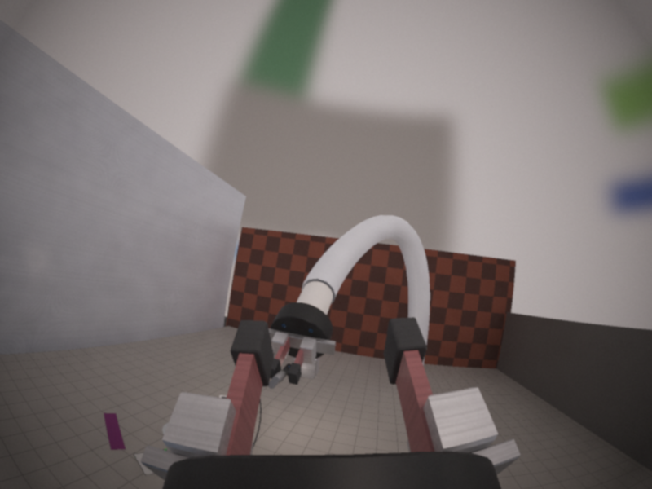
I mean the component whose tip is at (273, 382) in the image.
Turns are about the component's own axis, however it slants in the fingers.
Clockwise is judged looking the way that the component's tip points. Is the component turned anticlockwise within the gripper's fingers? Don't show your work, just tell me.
yes
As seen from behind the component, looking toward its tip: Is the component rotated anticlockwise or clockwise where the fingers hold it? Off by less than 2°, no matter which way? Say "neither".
anticlockwise
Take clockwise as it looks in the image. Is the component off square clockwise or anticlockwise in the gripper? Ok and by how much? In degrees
clockwise, 27.8°
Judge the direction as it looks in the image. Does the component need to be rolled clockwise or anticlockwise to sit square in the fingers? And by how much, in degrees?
anticlockwise, 27.8°
